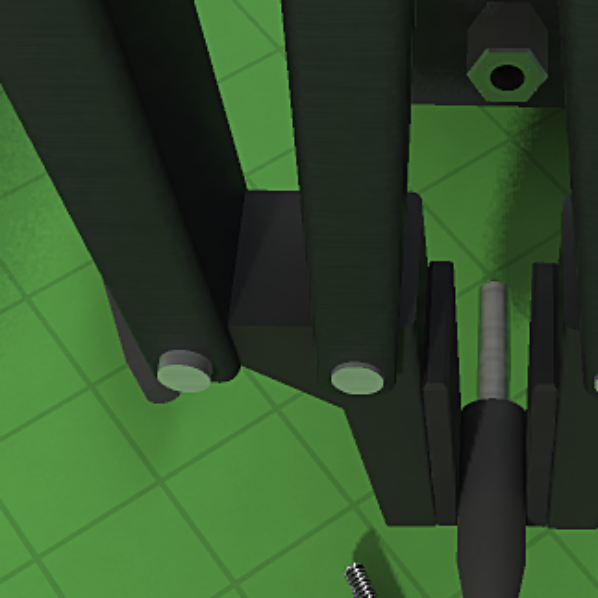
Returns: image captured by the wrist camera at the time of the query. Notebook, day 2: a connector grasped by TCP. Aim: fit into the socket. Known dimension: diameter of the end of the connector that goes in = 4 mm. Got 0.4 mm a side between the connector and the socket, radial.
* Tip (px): (495, 286)
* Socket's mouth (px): (507, 77)
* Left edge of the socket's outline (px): (489, 77)
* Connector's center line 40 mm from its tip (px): (490, 590)
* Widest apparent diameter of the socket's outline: 35 px
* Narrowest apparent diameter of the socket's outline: 26 px
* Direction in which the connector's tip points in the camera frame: [0.01, -0.91, 0.41]
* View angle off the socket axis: 45 degrees
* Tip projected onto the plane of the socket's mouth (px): (498, 79)

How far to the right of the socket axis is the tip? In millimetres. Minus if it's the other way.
-1.1

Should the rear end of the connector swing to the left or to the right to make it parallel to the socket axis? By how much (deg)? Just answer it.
0 degrees

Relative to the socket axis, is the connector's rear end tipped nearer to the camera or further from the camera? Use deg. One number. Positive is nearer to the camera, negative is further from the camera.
-1

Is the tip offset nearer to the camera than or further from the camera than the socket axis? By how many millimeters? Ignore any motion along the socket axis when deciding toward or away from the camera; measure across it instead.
Further, 0.4 mm
